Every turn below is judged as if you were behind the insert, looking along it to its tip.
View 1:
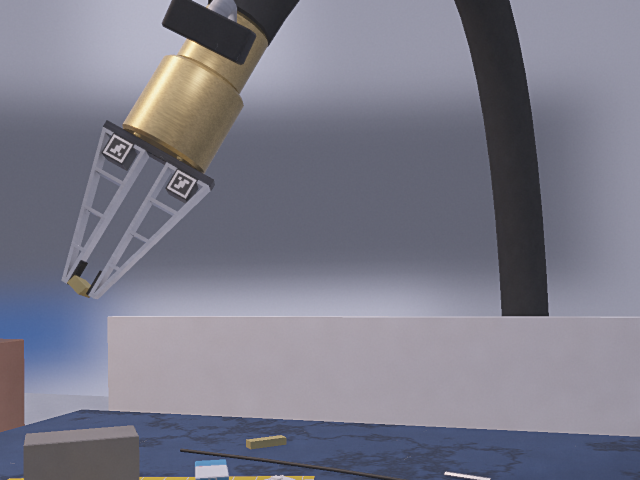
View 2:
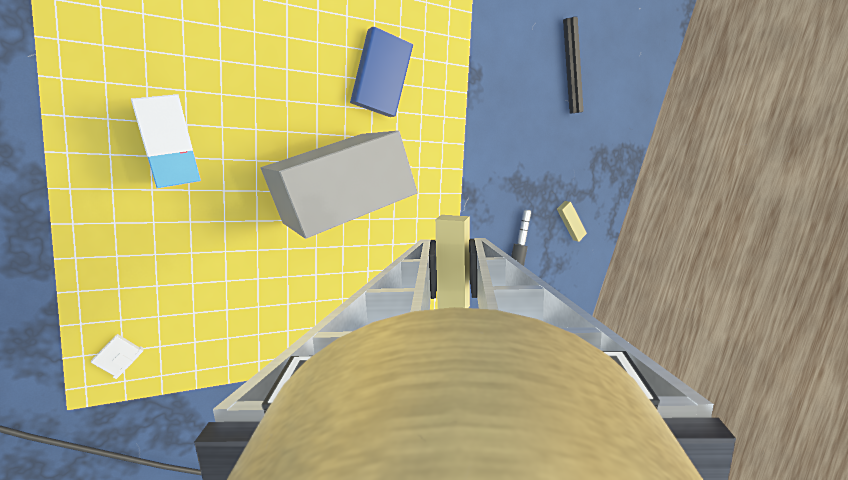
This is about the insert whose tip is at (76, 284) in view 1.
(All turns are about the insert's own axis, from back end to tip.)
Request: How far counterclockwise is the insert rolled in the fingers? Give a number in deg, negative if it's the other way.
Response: +18
